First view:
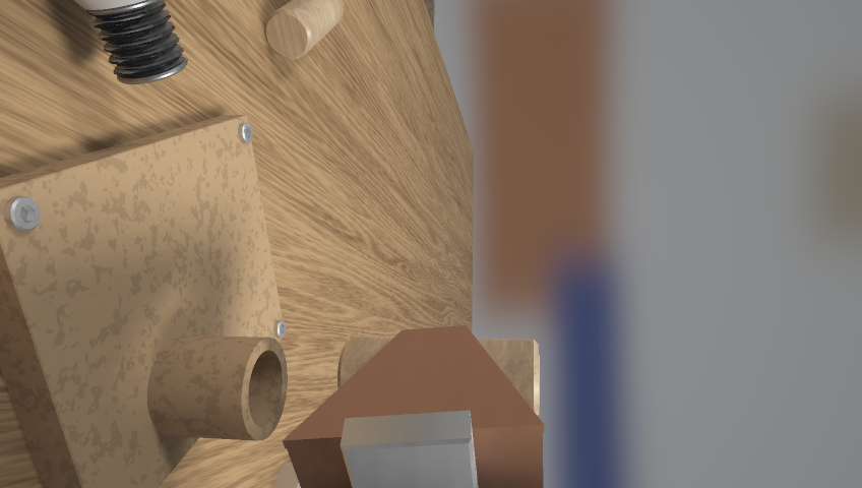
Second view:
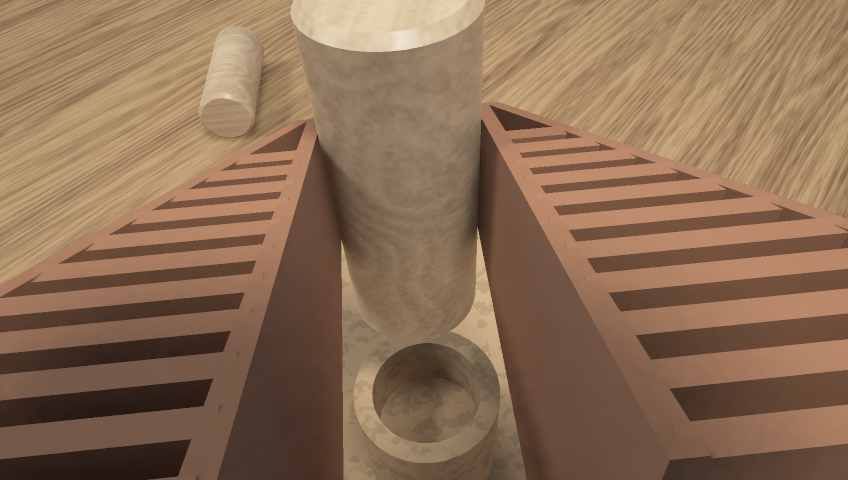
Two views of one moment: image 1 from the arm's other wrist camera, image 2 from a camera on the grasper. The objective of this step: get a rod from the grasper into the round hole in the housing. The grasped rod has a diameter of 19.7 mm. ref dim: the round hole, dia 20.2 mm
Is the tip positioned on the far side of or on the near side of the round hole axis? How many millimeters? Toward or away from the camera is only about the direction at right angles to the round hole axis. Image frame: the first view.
Far side, 4.0 mm

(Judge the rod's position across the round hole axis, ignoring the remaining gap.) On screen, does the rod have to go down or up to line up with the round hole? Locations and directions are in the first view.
Down

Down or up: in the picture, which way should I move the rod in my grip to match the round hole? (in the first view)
down

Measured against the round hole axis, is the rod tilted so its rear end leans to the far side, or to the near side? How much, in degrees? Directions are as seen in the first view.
0°

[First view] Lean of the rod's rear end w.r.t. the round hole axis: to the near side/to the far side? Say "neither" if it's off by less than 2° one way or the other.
neither
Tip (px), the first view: (348, 372)
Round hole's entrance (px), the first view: (266, 388)
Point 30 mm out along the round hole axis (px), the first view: (373, 391)
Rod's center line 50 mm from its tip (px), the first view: (534, 378)
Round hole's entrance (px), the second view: (426, 389)
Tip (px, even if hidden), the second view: (415, 293)
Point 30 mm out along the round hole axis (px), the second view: (418, 292)
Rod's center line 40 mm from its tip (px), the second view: (395, 84)
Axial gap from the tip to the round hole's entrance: 21.5 mm
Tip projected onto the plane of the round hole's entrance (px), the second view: (421, 360)
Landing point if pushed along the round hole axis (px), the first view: (274, 370)
